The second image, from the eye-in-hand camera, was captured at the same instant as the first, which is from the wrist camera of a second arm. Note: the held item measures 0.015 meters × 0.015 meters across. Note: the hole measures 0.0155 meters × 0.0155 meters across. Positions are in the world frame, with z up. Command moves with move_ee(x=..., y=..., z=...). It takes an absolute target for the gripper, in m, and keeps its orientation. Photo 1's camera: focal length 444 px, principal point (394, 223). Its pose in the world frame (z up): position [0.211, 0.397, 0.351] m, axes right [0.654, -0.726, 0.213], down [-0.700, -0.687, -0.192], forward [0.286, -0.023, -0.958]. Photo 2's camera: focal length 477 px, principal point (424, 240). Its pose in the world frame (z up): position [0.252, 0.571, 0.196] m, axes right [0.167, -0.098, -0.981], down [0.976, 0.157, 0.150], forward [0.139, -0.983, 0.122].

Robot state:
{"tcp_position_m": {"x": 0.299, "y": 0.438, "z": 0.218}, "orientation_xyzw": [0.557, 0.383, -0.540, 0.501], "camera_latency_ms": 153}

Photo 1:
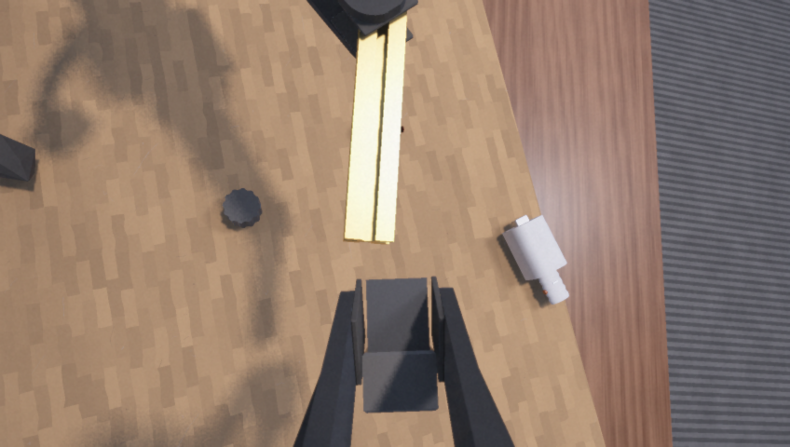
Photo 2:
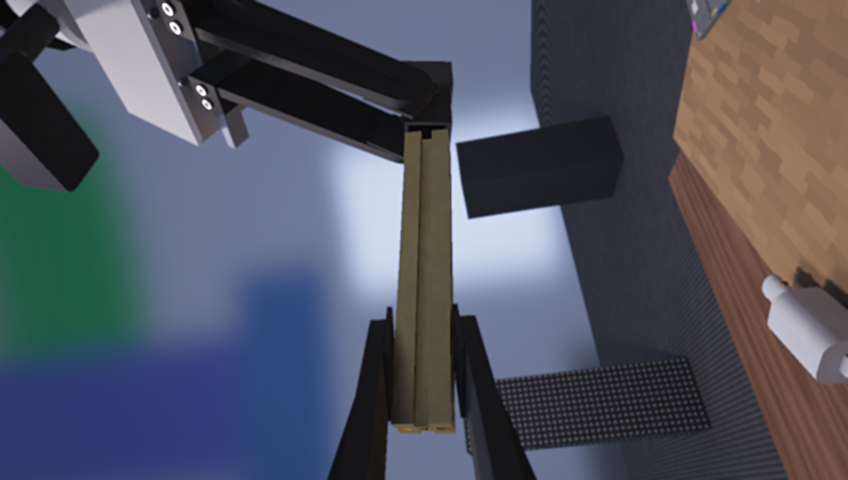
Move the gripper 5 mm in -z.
move_ee(x=0.299, y=0.438, z=0.213)
